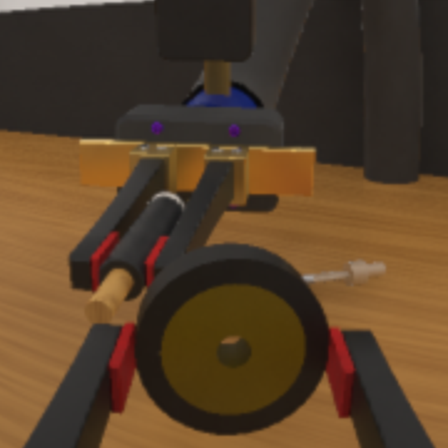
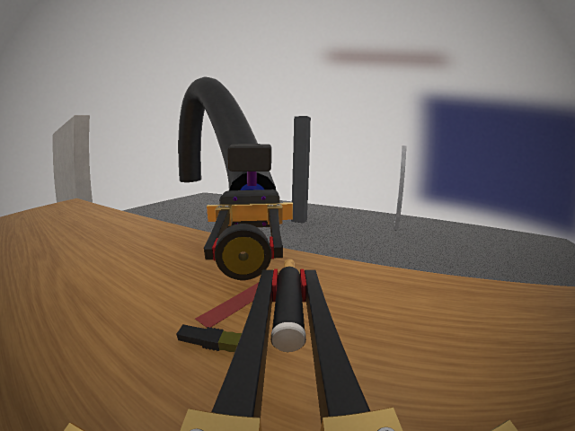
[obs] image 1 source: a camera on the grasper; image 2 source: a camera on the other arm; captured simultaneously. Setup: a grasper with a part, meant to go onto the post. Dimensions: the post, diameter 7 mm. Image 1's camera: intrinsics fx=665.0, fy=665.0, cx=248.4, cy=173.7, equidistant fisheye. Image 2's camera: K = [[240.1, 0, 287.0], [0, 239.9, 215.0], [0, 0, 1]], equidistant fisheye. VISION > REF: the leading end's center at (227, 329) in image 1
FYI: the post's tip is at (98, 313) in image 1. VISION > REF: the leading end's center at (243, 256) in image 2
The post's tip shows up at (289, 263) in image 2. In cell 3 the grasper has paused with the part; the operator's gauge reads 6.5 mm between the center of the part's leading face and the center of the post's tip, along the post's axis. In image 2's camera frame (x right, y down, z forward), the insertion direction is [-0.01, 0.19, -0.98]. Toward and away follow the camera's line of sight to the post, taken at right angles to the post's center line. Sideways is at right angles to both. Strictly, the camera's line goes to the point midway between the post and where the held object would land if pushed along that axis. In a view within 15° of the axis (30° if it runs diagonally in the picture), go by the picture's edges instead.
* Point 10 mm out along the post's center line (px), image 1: (85, 333)
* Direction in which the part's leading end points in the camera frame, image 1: [-0.14, -0.17, 0.98]
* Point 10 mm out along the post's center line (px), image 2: (289, 258)
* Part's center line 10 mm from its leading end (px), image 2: (242, 250)
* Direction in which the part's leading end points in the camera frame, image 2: [0.22, 0.28, -0.94]
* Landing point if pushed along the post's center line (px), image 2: (241, 259)
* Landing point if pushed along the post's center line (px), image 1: (231, 316)

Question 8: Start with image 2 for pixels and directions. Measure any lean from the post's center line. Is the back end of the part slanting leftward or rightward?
It slants leftward.

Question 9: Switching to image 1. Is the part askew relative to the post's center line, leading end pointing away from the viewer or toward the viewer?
Away

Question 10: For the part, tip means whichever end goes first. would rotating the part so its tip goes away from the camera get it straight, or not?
no
